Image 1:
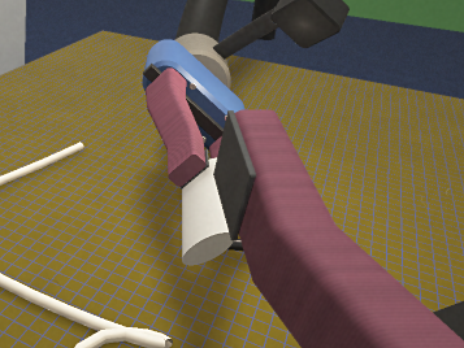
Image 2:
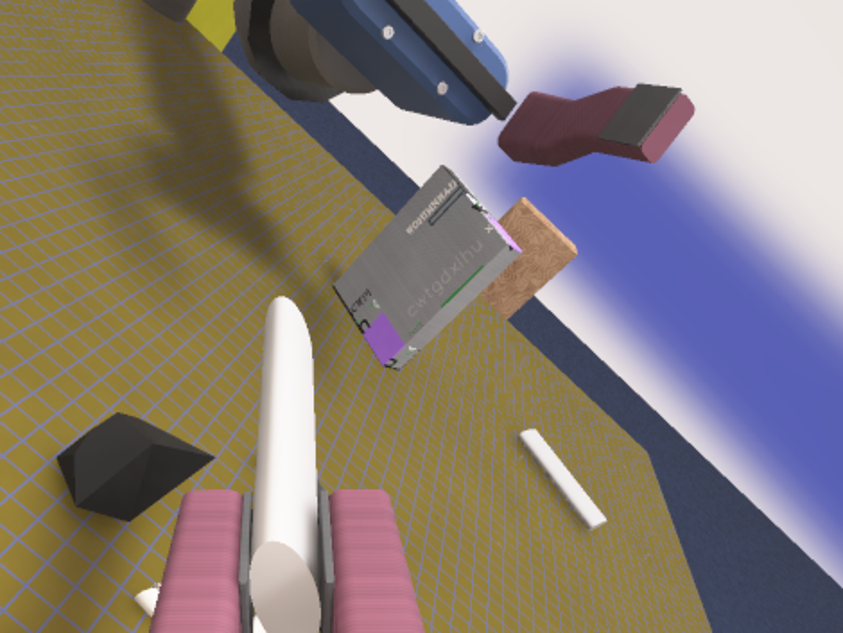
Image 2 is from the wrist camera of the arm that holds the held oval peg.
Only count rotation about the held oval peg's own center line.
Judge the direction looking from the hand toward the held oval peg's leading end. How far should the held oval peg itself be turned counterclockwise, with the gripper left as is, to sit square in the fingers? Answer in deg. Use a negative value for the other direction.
-8

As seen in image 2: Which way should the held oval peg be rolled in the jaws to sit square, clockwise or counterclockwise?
Clockwise
